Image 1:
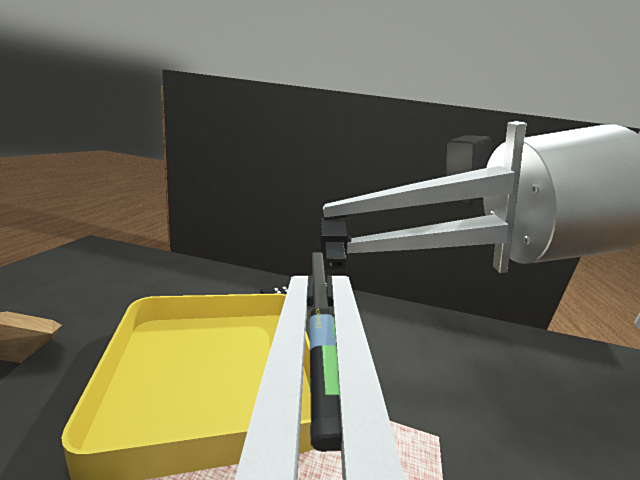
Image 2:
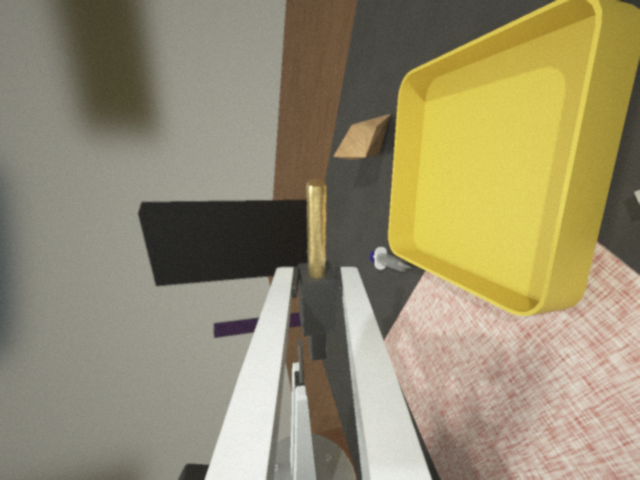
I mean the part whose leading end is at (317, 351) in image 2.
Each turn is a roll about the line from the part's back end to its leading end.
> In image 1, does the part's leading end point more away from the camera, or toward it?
toward

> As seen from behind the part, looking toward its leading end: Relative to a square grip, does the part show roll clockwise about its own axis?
no

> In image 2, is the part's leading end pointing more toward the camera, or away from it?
away
